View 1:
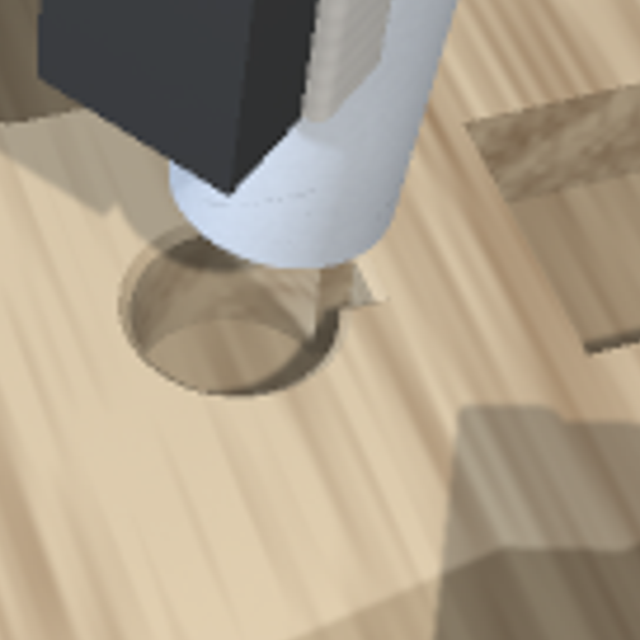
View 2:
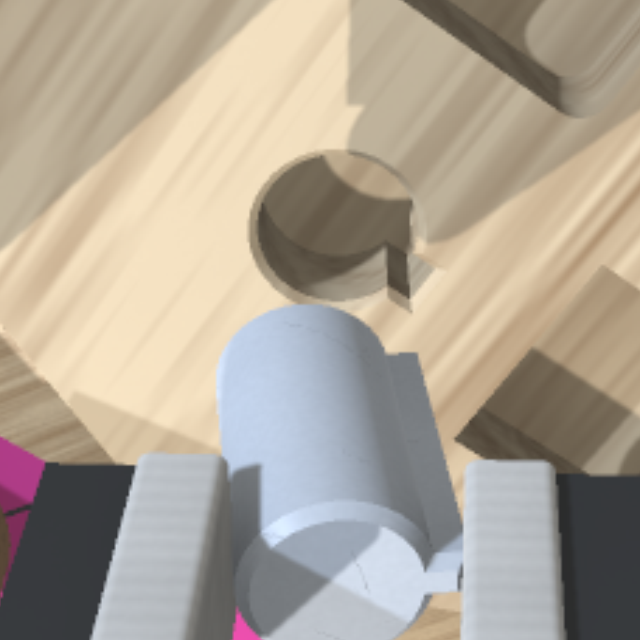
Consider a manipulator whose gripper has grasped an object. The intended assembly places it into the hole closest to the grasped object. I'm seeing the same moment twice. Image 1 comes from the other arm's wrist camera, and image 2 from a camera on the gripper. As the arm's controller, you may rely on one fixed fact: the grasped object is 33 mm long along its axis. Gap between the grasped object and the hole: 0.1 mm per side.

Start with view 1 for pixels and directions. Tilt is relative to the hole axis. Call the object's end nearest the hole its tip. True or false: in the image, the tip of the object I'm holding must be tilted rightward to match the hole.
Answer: True
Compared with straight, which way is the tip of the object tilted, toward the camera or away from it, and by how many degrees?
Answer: Toward the camera, 3.0°
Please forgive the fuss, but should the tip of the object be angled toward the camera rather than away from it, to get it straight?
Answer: No
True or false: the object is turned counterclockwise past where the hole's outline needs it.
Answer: True
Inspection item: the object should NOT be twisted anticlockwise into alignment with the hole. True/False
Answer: True
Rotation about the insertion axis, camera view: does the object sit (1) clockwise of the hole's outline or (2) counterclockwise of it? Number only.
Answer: 2
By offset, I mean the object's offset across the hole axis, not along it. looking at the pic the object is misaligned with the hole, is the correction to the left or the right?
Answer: to the left
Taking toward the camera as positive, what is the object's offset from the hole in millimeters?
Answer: 6 mm
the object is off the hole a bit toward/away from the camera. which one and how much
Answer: toward, 6 mm
